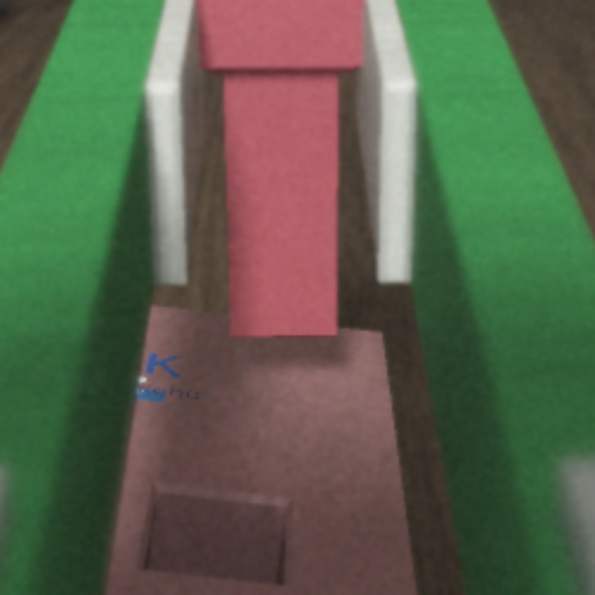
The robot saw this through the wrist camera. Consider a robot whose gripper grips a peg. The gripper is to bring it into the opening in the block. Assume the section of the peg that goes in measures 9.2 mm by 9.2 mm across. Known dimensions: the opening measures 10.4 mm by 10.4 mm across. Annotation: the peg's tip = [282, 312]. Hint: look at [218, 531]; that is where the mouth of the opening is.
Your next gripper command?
Swing the peg's rear end 7 degrees to the right and 8 degrees away from the viewer, pivoting on its bottom. Shift the peg 3 mm to the left and 21 mm toward the viewer. Then slide it straight in.
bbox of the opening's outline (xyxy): [143, 486, 286, 581]
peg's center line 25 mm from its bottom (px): [280, 53]
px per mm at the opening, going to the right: 13.0
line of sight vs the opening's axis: 57 degrees
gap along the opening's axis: 9 mm
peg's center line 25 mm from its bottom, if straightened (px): [318, 44]
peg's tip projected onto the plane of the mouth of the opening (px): [270, 405]
